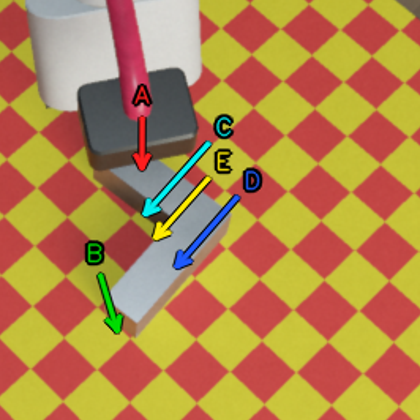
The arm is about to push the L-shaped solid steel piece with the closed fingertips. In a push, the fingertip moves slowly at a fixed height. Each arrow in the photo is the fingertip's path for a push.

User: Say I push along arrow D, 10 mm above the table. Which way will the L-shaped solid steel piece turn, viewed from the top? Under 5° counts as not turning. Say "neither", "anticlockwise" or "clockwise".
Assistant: clockwise
